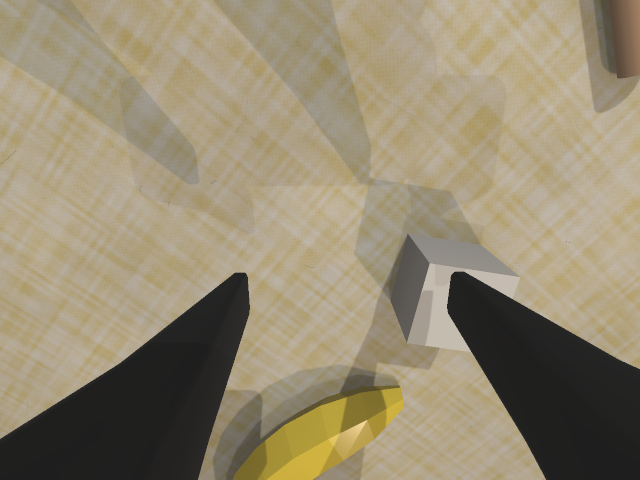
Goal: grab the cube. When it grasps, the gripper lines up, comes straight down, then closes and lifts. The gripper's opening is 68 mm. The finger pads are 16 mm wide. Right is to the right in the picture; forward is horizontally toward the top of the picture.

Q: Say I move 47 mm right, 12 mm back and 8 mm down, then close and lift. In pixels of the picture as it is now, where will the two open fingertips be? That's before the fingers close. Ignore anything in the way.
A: [380, 311] and [563, 310]

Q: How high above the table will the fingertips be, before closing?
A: 40 mm

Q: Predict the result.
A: The fingers miss it, and close on air.
